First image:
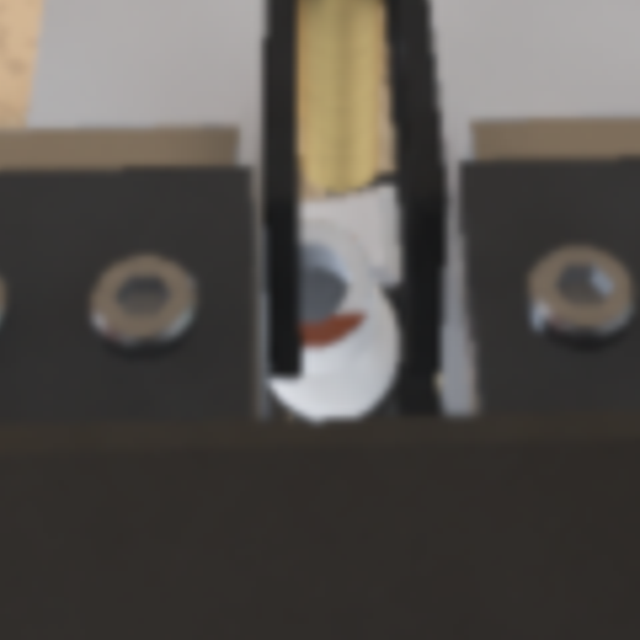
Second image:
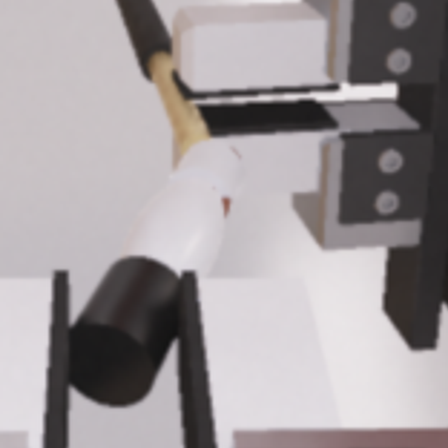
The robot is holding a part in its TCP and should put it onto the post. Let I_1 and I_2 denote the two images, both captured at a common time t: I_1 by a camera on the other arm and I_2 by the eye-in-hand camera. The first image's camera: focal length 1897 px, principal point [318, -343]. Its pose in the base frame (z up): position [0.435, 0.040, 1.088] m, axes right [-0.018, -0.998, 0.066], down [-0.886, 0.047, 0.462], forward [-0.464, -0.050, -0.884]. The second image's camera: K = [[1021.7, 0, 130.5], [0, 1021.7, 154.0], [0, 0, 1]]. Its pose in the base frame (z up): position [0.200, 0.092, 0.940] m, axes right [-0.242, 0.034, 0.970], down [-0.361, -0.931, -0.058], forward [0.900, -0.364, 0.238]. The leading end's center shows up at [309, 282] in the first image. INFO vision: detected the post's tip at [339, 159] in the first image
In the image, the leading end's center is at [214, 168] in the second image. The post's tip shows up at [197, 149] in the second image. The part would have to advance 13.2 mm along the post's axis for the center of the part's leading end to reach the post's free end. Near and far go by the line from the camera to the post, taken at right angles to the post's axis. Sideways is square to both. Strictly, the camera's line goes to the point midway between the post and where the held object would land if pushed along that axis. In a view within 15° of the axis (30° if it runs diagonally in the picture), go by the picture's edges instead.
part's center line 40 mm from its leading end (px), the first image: [341, 380]
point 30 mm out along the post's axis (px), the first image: [340, 410]
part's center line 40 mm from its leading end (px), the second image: [131, 320]
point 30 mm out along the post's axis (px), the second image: [233, 232]
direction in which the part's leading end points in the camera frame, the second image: [0.30, -0.42, 0.86]
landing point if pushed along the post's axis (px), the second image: [200, 136]
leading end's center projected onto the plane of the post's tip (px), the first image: [307, 164]
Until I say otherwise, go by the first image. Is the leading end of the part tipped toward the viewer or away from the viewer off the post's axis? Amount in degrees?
toward, 23°
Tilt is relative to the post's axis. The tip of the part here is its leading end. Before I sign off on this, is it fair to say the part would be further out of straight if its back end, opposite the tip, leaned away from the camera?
Yes
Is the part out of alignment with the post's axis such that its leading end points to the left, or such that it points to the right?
left
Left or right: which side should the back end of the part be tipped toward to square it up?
Left
